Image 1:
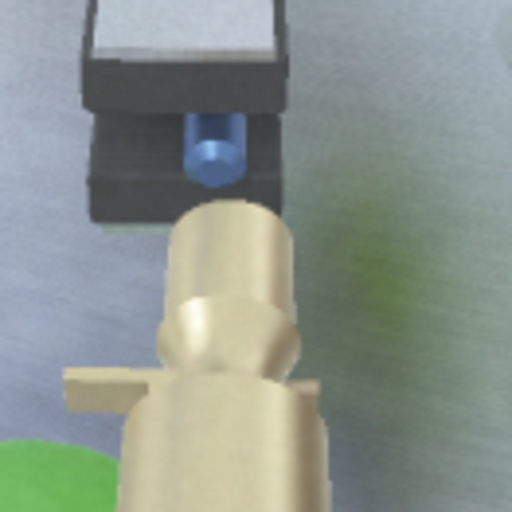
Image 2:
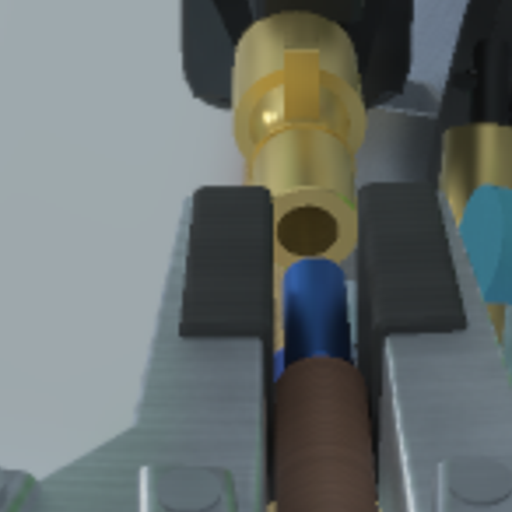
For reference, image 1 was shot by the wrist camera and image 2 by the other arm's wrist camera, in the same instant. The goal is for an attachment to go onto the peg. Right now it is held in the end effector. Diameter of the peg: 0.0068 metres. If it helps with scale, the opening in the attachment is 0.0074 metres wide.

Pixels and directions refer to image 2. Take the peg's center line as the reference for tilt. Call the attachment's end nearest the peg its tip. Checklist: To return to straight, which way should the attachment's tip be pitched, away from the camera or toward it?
The tip should be pitched 1.5° toward the camera.

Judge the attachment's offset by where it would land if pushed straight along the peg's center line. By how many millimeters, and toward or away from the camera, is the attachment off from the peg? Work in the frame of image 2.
2 mm away from the camera.

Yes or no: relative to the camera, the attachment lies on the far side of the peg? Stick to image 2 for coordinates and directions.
Yes

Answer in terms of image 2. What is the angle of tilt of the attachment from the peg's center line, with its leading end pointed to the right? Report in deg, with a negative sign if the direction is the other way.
0.7

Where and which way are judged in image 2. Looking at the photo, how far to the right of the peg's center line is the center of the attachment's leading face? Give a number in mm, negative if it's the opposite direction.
0
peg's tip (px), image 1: (214,172)
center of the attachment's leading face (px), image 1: (231,245)
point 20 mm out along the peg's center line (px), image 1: (214,305)
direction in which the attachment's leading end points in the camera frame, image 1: [0.00, -0.54, 0.84]
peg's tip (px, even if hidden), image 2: (313,275)
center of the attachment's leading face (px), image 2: (307,231)
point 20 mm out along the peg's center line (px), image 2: (308,184)
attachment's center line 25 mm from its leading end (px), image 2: (299,129)
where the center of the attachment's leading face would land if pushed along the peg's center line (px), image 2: (310,288)
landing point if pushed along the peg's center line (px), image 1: (230,170)
